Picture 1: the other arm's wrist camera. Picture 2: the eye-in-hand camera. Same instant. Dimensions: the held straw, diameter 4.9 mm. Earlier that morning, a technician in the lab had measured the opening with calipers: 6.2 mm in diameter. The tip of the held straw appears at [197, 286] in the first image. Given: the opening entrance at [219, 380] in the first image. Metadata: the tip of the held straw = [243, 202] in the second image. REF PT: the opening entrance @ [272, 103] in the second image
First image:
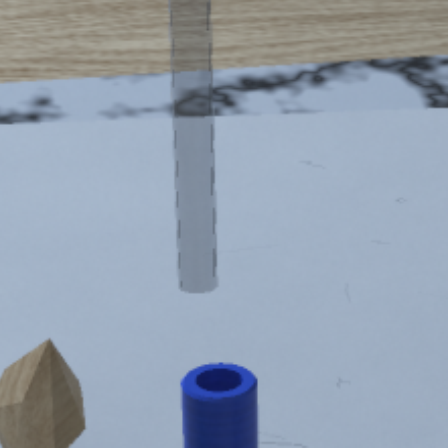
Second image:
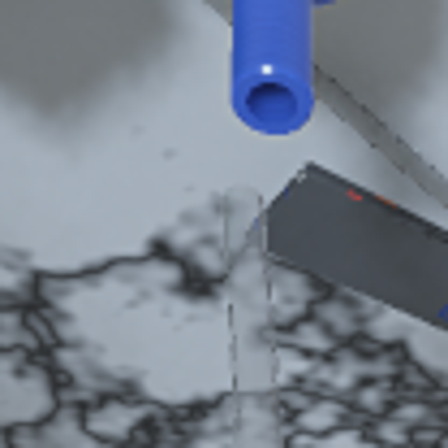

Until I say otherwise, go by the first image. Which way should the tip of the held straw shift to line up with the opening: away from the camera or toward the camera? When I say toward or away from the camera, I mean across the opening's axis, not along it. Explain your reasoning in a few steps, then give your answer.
The first image: leading end at [197, 286], opening at [219, 380]
The second image: leading end at [243, 202], opening at [272, 103]
Let g be the gap along the axis, d the offset away from the first image's camera, and s the offset to the right in the first image
s ≈ -2.3 mm
In the first image it looks 11.5 mm out along the axis: 0.87 g + 0.49 d = 11.5
In the second image it looks 11.0 mm out along the axis: 0.64 g - 0.71 d + 0.31 s = 11.0
Solving: g = 14.9 mm, d = -3.0 mm
Answer: Away

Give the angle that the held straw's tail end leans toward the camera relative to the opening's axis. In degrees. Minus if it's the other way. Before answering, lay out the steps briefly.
Leading end at [197, 286]
30 mm back along its center line: [190, 39]
If it were straight, that would be at [189, 48]
The difference has a component of 11.2 px away from the camera
At about 2.86 px/mm, that's 11.2 / 2.86 = 3.9 mm
Its tail end leans asin(3.9 / 30) = 7° that way, so its leading end points toward the camera
Answer: -7

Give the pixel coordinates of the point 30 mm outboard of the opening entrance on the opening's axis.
[212, 161]

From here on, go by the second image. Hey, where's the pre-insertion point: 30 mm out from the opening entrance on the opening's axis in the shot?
[271, 287]

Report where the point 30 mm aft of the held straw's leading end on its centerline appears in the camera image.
[255, 377]

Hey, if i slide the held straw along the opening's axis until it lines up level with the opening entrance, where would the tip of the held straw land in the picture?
[244, 114]

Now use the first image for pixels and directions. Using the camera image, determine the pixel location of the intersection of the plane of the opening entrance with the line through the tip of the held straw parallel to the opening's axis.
[201, 392]
